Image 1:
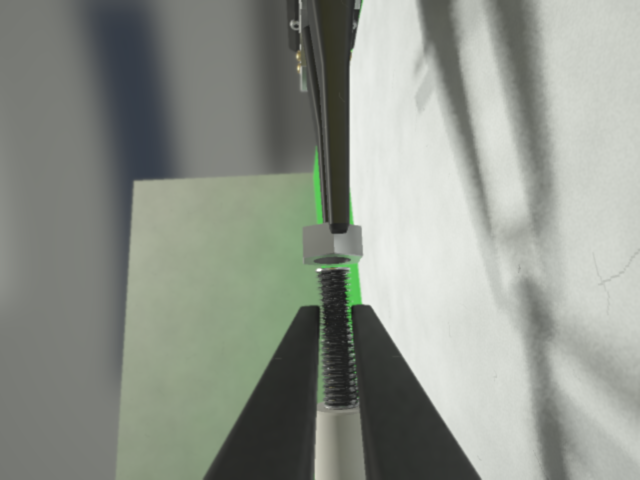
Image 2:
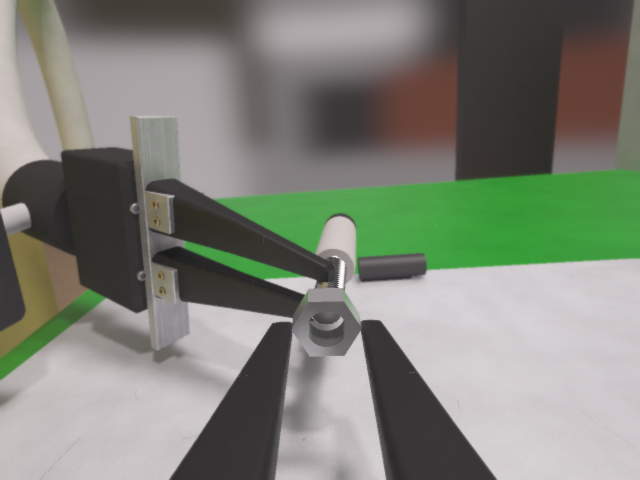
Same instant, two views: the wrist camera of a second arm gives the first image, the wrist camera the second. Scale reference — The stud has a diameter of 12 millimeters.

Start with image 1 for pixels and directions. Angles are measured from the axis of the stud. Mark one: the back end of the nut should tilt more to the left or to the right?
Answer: left
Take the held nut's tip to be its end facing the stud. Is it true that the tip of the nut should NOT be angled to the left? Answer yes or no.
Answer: yes
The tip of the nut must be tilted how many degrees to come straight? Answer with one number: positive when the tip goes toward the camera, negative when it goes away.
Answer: -5°
